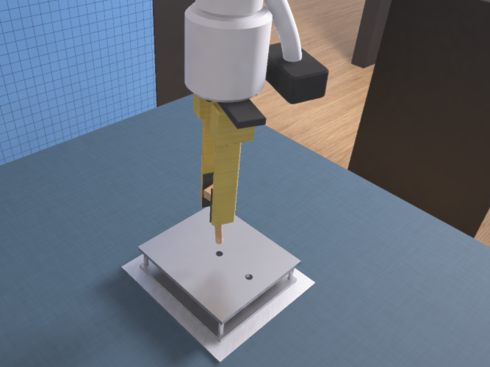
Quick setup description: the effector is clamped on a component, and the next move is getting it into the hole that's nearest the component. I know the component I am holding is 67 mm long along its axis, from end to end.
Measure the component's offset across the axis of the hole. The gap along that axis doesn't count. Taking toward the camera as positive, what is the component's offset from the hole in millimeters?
9 mm
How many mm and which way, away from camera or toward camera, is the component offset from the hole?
9 mm toward the camera.
